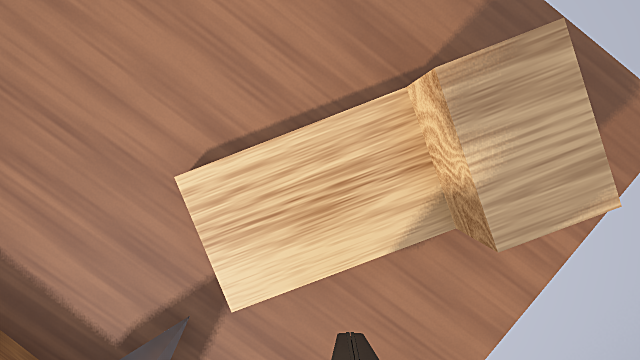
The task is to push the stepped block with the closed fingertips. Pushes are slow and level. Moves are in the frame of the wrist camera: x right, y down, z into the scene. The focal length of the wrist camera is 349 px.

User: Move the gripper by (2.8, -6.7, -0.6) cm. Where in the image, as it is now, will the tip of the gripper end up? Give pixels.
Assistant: (448, 114)

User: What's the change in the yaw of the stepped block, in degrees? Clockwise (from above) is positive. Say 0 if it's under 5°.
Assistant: 0
